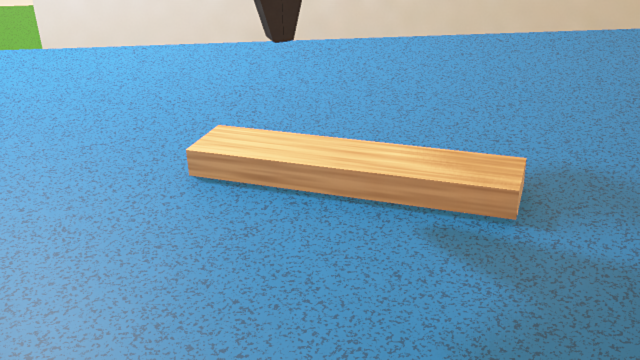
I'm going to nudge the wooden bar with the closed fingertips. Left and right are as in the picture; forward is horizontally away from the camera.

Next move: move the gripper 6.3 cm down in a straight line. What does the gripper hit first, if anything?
Nothing
